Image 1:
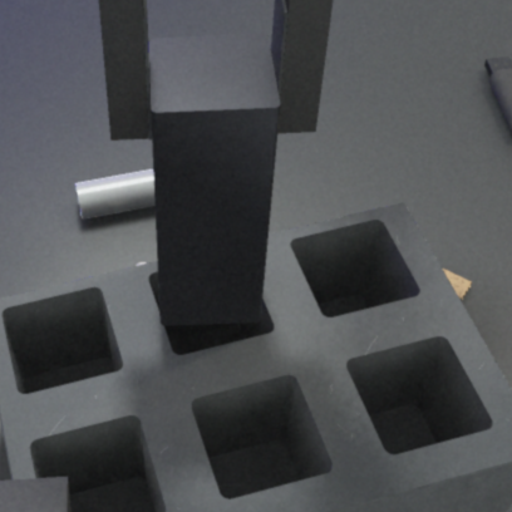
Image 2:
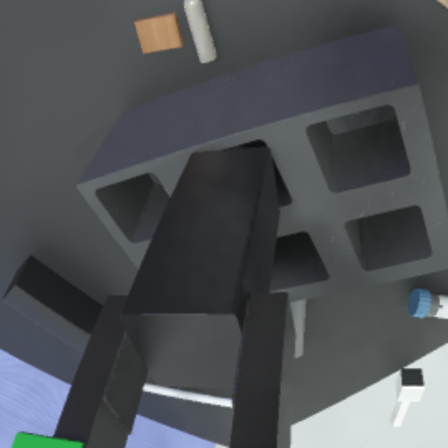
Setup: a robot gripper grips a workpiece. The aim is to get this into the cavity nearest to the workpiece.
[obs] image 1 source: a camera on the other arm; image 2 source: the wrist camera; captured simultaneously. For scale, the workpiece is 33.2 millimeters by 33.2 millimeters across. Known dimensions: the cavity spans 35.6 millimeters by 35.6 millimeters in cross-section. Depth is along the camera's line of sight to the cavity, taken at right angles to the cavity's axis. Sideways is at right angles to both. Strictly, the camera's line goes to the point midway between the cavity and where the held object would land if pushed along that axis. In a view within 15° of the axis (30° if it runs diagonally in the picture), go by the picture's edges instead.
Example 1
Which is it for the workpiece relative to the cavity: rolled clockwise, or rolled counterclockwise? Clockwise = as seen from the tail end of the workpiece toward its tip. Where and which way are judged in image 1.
Clockwise
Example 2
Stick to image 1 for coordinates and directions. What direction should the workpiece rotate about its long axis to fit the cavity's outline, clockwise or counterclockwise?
Counterclockwise
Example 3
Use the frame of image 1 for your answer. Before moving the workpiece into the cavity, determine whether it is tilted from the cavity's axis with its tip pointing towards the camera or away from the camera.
Towards
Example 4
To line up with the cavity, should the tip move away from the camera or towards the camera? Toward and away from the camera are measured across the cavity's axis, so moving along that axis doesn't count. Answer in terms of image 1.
Towards
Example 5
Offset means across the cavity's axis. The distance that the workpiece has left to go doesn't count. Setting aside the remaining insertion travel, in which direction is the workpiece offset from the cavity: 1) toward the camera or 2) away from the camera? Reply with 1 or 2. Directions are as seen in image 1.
2
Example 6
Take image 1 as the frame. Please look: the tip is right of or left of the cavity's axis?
Left
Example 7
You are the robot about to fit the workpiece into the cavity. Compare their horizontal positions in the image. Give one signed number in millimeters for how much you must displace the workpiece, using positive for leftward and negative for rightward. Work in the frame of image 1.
-1 mm
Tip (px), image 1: [207, 286]
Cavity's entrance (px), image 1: [210, 302]
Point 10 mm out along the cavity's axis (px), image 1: [210, 284]
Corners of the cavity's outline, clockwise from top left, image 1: [146, 274], [243, 251], [277, 331], [174, 357]
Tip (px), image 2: [236, 184]
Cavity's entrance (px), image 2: [241, 182]
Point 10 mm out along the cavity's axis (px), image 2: [237, 197]
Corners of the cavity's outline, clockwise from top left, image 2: [186, 160], [263, 137], [294, 203], [222, 221]
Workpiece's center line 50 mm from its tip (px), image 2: [213, 266]
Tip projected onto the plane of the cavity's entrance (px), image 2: [238, 177]
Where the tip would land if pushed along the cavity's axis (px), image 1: [207, 295]
